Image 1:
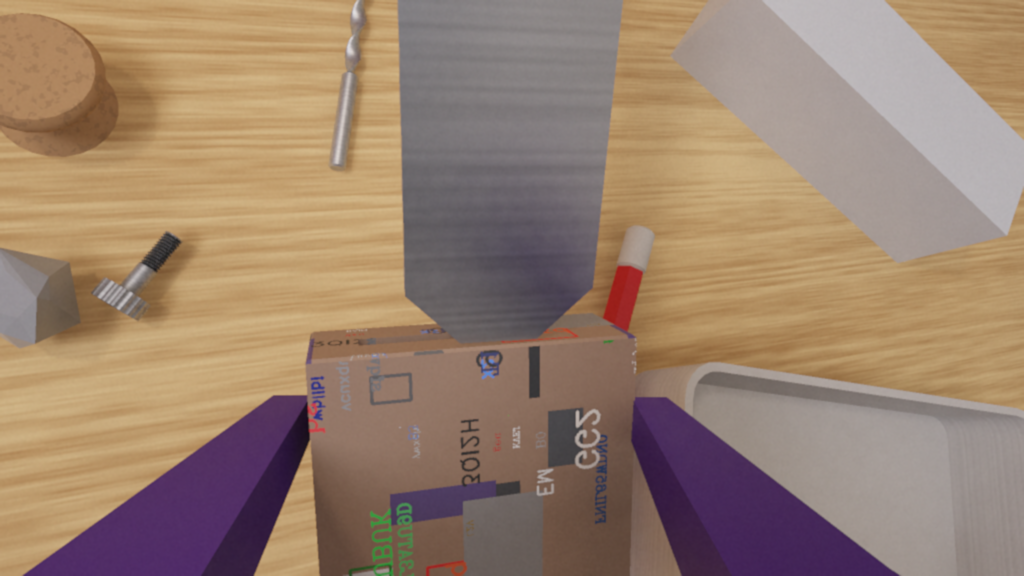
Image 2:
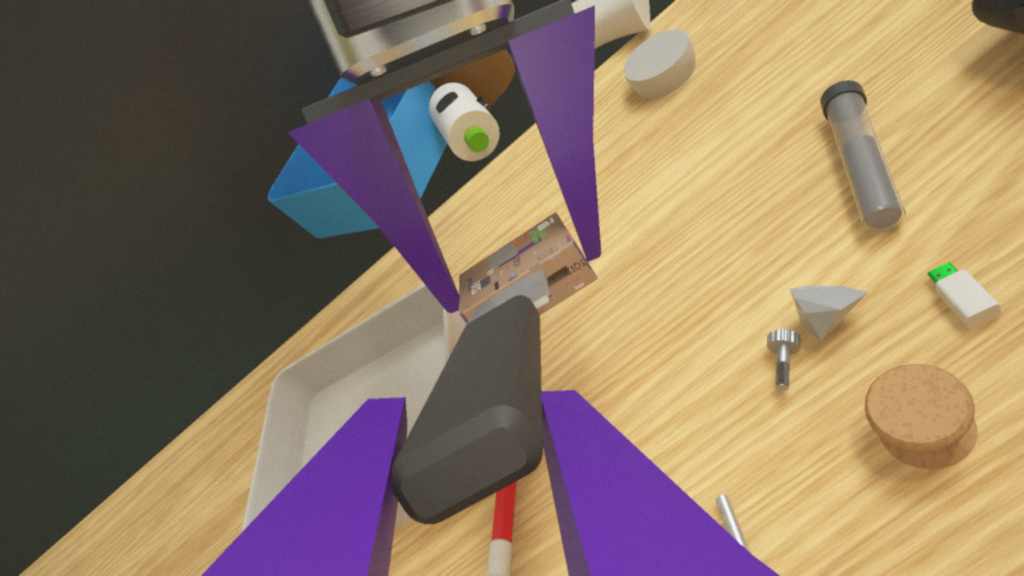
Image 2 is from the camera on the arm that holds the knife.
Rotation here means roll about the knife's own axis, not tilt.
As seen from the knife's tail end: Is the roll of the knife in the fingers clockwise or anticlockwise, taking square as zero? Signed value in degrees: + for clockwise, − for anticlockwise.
-30
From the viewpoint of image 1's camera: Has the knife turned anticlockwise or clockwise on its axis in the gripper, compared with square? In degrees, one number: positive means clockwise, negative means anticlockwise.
-30
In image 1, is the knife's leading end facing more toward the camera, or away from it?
Away
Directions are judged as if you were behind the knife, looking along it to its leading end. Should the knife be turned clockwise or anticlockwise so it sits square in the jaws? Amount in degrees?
30 degrees clockwise
